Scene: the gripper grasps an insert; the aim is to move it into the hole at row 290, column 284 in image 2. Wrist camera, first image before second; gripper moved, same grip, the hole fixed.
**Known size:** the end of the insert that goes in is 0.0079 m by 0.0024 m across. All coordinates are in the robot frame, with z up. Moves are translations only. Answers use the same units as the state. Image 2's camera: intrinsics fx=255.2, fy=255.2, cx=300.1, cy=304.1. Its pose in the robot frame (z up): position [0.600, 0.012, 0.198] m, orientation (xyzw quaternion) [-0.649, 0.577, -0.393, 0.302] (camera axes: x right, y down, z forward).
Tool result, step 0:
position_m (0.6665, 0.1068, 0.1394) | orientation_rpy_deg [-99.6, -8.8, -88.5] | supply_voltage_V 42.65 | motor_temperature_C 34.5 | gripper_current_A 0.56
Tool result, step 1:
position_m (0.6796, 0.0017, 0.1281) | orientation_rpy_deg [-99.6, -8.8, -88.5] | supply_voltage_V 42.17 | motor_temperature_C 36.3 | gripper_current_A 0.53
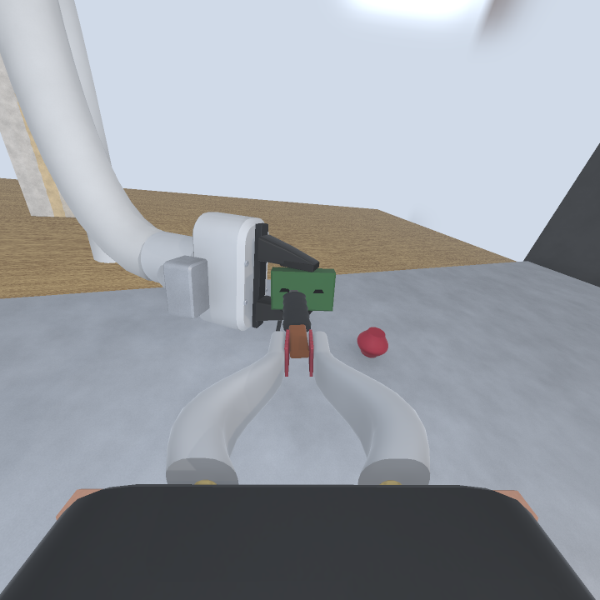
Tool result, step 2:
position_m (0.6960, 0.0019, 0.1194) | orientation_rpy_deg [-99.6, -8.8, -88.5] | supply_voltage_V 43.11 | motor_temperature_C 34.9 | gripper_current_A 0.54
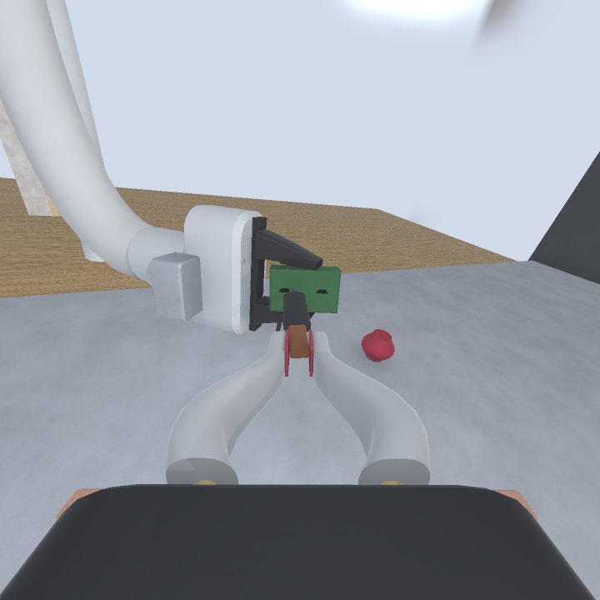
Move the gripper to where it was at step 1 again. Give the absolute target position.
(0.6796, 0.0017, 0.1281)
